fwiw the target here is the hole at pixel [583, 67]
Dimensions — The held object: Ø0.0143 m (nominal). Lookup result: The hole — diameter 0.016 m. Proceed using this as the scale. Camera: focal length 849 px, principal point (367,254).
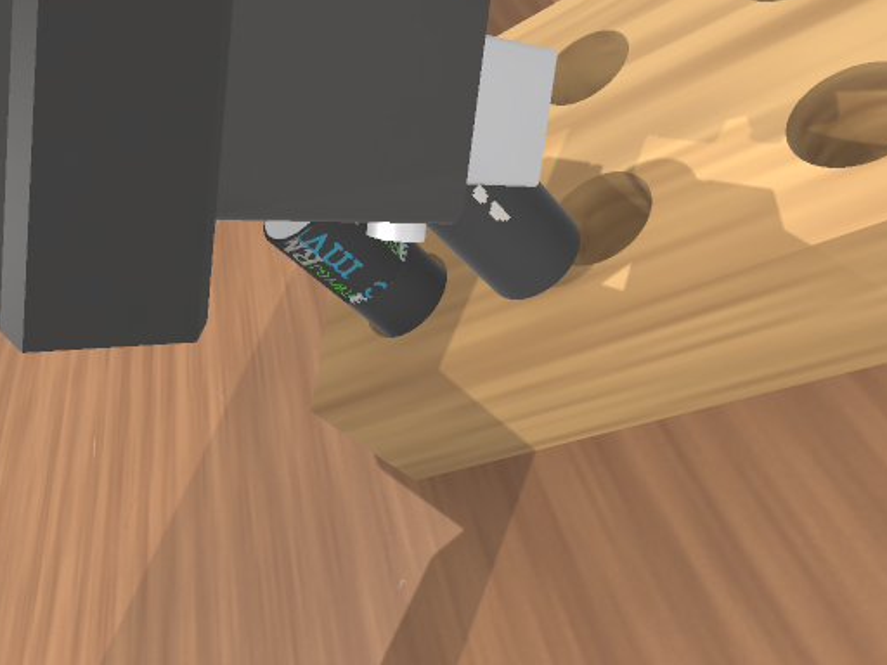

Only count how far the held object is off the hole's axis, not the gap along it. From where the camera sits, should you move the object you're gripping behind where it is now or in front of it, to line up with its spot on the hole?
Behind
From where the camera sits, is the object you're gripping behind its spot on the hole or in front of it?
In front
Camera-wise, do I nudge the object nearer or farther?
farther
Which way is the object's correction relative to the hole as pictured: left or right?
Right
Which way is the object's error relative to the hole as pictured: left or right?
Left
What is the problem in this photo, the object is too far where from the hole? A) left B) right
A
